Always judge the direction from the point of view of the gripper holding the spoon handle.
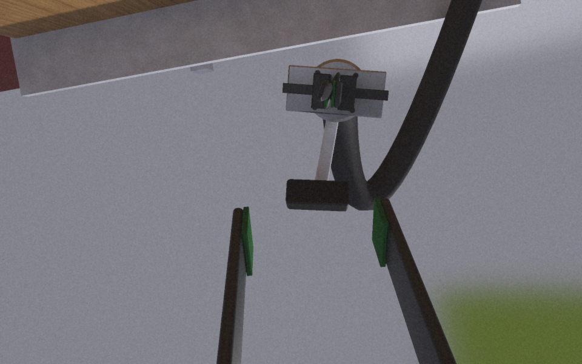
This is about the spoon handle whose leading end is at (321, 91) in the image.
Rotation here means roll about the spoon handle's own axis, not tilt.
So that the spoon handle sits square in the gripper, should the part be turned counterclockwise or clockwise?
clockwise
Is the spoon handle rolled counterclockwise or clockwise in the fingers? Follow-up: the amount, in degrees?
counterclockwise, 15°
